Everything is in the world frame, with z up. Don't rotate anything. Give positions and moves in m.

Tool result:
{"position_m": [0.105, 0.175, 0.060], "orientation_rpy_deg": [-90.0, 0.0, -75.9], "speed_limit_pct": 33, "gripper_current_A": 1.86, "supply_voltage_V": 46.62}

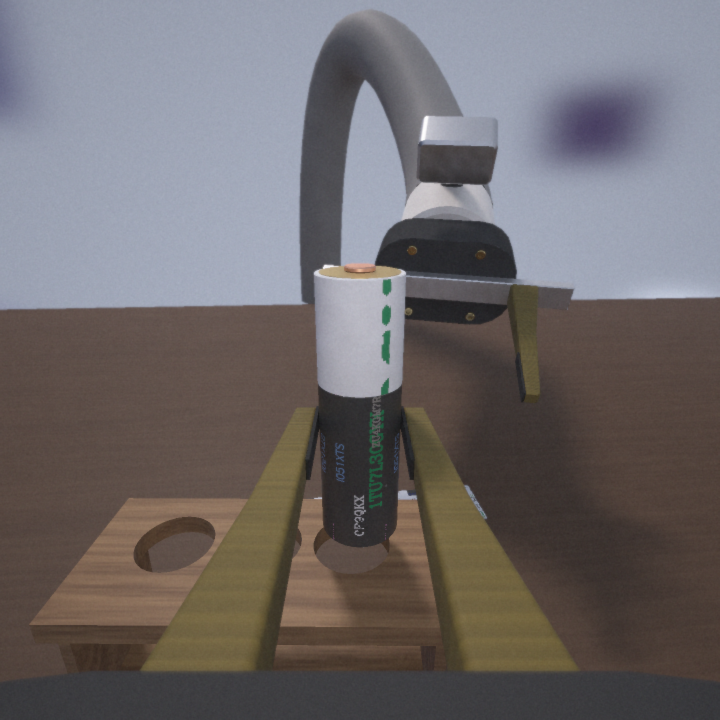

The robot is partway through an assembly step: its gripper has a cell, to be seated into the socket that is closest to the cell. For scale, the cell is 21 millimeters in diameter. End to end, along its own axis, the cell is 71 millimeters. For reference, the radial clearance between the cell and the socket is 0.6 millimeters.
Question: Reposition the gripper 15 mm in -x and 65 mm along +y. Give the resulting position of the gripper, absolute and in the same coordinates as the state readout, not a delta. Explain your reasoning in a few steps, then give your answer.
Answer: Now at [0.105, 0.175, 0.060]
Move by [-0.015, 0.065, 0.000]
x: 0.105 - 0.015 = 0.090
y: 0.175 + 0.065 = 0.240
z: 0.060 + 0.000 = 0.060
So: [0.090, 0.240, 0.060]
